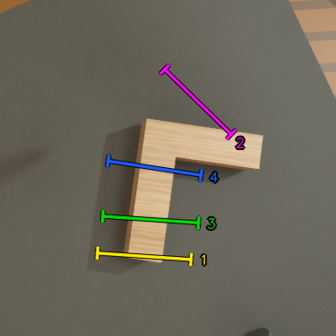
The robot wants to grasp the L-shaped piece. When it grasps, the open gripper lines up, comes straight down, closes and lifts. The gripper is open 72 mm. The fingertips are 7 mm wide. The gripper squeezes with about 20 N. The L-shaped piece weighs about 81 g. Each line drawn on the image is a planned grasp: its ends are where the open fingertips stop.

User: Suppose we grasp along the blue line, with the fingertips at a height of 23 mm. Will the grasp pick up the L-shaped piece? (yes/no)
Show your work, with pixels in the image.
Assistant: Open fingertips: (108, 160) and (201, 175)
Way in: clear.
The fingers overlap it by 9 mm from their tips.
Width at the pads: 24 mm
Once gripped, the pads press on it head-on.
Weight: about 81 g
Center of mass: (174, 173), 16 mm horizontally from the middle of where it's gripped
The pads can hold that.
Answer: yes
